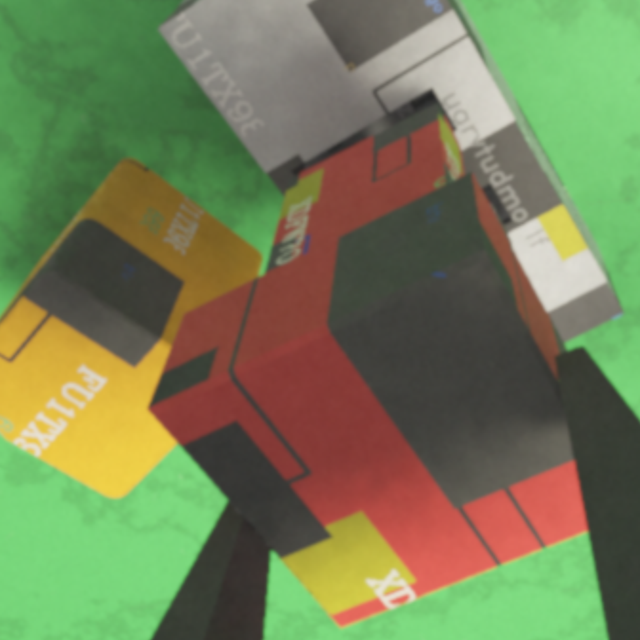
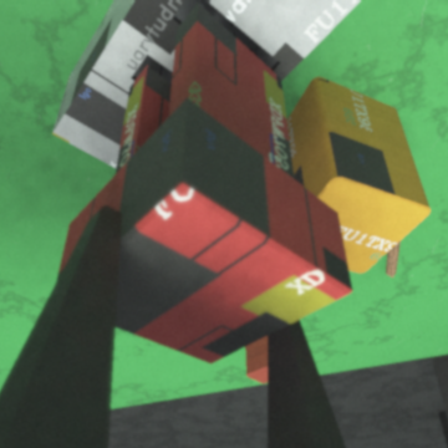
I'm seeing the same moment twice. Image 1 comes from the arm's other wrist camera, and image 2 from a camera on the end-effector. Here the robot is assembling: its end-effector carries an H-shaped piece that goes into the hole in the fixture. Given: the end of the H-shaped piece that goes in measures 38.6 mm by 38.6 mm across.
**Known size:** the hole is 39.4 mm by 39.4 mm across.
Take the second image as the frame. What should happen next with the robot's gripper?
Roll the H-shaped piece 3° counterclockwise, as seen from its back end. Then guide it straight in.
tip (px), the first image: [403, 209]
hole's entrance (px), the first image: [404, 196]
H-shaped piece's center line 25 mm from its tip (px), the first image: [403, 258]
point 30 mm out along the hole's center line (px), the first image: [404, 252]
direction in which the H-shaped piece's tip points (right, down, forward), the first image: [-0.05, -0.53, 0.85]
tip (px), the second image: [205, 83]
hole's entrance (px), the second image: [204, 70]
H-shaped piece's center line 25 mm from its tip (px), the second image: [204, 127]
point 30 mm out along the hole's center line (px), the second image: [203, 122]
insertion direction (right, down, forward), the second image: [-0.01, -0.83, 0.56]
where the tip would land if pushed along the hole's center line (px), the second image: [205, 71]
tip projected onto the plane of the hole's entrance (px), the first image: [403, 196]
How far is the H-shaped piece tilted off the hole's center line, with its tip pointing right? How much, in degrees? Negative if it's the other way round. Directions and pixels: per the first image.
0
